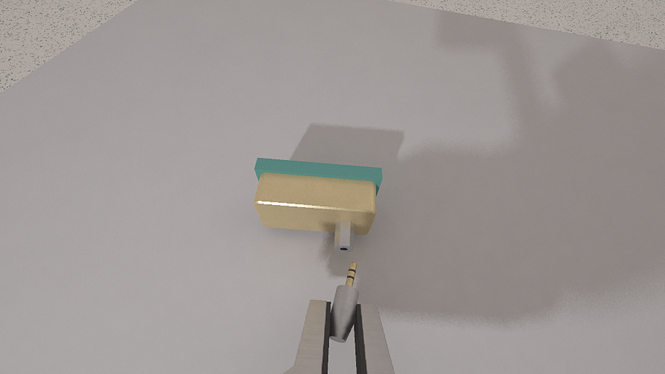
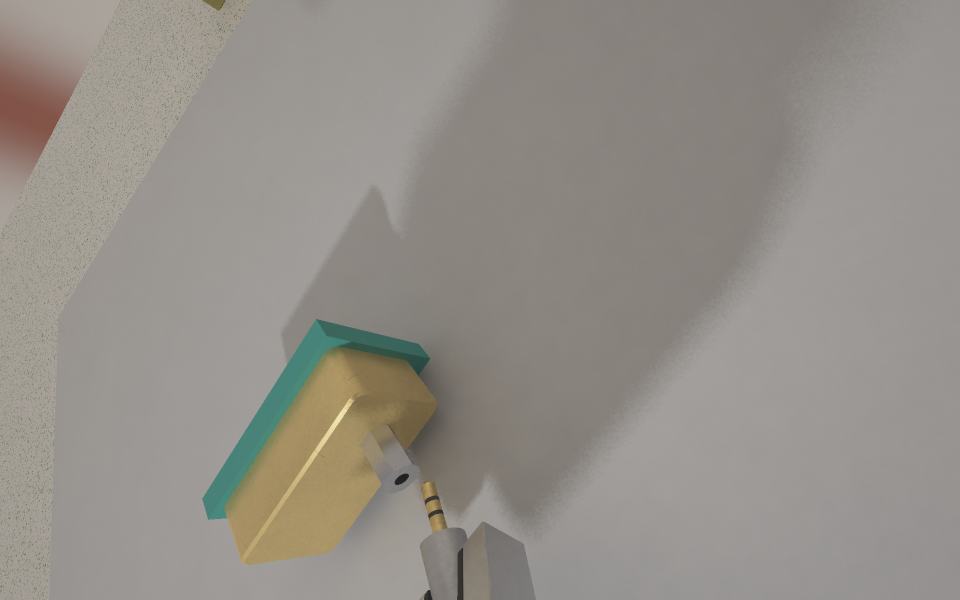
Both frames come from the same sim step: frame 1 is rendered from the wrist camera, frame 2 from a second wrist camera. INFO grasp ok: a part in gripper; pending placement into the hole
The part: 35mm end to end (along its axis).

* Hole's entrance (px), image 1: [343, 249]
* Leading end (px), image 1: [353, 263]
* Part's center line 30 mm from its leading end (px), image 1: [340, 327]
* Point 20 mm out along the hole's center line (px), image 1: [341, 290]
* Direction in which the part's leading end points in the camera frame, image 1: [0.24, -0.70, 0.67]
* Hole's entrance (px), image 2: [401, 479]
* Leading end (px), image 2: [427, 483]
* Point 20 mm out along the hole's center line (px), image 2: [442, 547]
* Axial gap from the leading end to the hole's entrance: 7 mm
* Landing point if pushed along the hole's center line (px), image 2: [414, 463]
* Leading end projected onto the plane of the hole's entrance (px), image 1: [354, 250]

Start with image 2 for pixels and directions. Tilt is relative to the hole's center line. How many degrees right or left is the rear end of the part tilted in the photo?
15° left.

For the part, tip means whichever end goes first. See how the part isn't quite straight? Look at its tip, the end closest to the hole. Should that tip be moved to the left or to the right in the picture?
Left

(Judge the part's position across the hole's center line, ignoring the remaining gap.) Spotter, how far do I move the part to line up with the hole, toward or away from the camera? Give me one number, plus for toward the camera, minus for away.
-3 mm

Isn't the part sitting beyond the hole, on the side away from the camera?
No

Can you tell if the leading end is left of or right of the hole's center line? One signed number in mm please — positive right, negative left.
+5

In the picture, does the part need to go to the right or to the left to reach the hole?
It needs to go to the left.
